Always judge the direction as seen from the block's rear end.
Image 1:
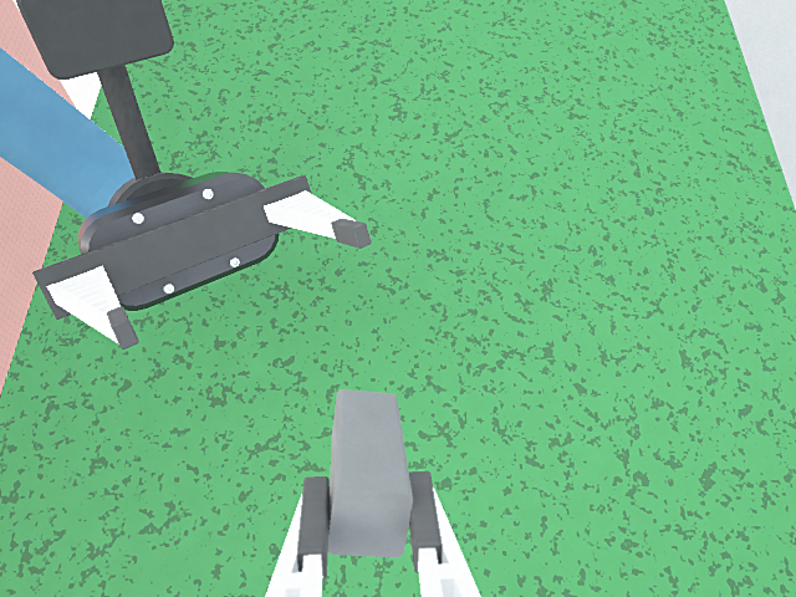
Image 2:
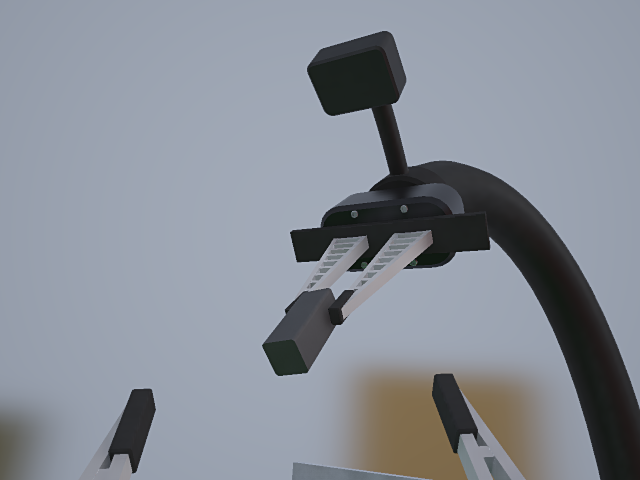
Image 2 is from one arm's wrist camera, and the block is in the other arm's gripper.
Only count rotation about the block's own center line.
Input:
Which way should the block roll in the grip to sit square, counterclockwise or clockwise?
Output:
Counterclockwise
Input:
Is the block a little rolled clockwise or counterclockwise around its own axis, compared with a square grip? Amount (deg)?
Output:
Clockwise, 8°
